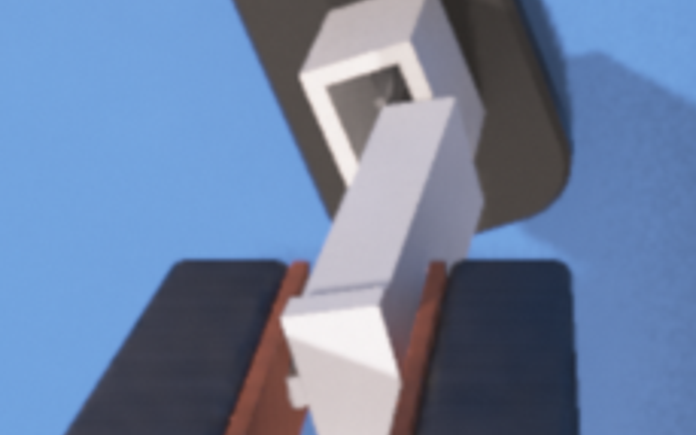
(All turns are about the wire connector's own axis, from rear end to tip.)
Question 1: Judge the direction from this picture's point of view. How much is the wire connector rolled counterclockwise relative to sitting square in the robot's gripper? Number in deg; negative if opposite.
11
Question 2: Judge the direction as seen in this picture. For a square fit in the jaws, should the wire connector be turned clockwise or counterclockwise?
Clockwise
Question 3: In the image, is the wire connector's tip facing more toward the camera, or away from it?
Away
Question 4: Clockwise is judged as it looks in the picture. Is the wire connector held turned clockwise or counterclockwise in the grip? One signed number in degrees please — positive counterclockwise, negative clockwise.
11
